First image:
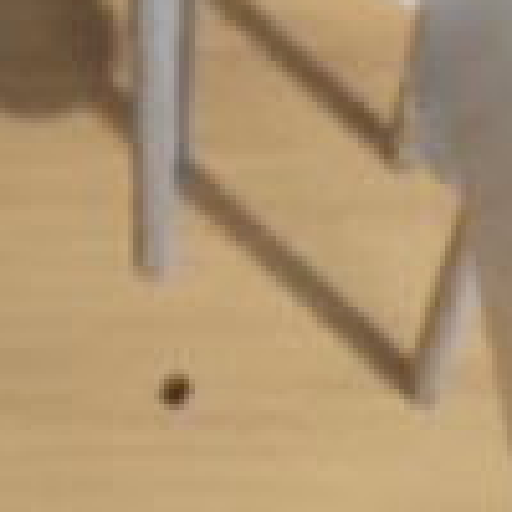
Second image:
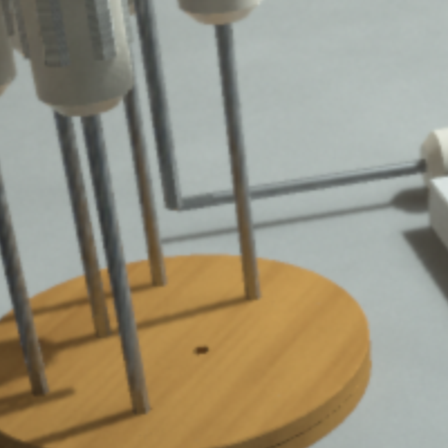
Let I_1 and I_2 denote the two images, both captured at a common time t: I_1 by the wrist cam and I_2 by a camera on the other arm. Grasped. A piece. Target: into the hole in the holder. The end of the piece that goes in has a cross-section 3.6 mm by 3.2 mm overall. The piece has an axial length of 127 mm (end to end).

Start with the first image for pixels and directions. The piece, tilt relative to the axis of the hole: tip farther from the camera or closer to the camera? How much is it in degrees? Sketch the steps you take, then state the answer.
If it were straight, the piece would be seen about 21° from end-on
It's seen about 21° from end-on
Its upper end leans 21 - 21 = 0°
So: 0°
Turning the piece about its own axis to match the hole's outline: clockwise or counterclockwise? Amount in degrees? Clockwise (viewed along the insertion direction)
Unclear from this view: somewhere between 15° clockwise and 19° counterclockwise. A closer look or another angle would help.
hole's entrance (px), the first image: [173, 389]
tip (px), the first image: [153, 264]
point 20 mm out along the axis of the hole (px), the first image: [177, 320]
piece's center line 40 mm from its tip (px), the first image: [153, 66]
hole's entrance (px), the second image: [200, 350]
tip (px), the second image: [174, 207]
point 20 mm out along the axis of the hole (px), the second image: [189, 267]
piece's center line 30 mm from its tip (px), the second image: [152, 60]
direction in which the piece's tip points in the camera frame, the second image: [0.09, 0.79, 0.60]
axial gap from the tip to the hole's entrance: 34.4 mm
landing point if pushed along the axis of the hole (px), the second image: [195, 355]
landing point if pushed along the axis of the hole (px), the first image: [149, 388]
